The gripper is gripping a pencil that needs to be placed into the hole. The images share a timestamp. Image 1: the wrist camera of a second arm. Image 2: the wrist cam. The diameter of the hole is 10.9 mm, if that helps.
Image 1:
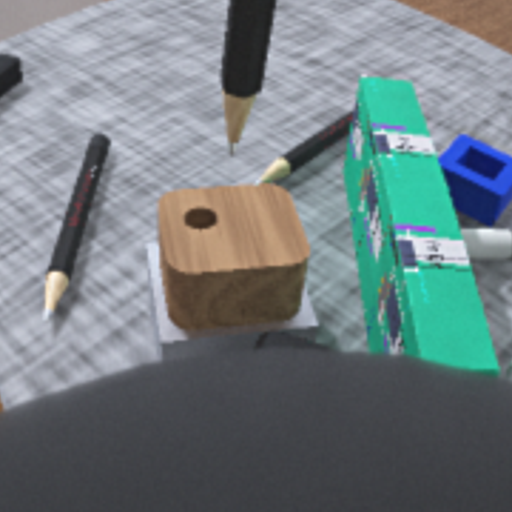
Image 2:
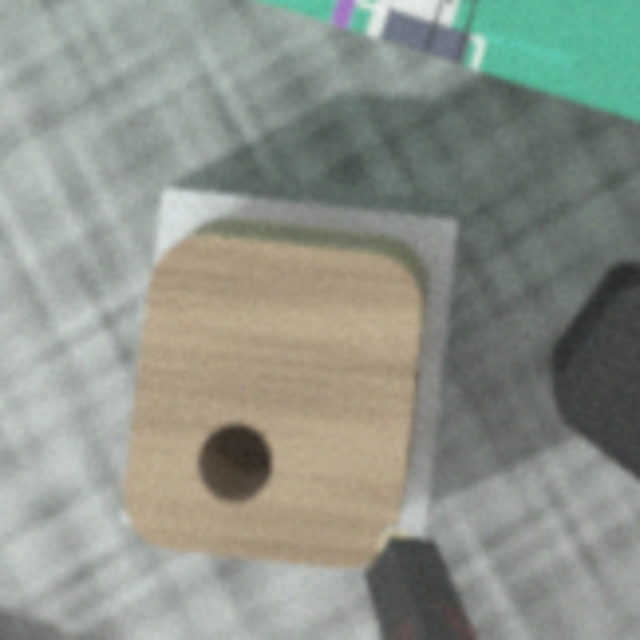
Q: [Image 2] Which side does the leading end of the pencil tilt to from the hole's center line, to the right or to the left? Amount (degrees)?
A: Left, 8 deg
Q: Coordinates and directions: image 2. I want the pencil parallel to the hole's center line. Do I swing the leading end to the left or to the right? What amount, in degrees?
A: Right, 8 deg
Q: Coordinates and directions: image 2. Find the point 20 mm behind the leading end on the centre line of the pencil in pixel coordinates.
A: (406,572)
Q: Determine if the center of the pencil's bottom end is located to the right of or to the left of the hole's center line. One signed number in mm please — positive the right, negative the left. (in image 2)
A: 24.6
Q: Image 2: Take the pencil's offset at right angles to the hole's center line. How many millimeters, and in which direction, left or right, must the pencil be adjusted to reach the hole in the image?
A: 24.6 mm, left
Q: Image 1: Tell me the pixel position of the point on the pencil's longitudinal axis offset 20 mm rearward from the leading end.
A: (239,93)
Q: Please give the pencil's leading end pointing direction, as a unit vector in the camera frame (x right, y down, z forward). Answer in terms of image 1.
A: [-0.12, 0.47, 0.87]
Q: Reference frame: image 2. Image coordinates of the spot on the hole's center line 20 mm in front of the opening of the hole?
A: (215,497)
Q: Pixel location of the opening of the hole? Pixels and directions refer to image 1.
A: (200,218)
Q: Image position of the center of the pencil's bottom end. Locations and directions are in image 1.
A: (231,155)
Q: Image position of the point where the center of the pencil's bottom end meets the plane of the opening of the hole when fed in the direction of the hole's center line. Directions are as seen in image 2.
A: (407,457)
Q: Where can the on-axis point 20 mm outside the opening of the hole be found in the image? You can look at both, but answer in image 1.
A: (201,166)
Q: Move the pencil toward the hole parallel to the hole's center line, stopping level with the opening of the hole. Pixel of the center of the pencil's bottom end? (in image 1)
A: (224,270)
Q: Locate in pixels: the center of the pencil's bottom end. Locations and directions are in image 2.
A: (390,529)
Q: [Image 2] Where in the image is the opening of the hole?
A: (235,463)
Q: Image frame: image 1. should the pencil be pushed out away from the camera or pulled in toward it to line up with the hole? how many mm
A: pushed out away from the camera, 23.4 mm
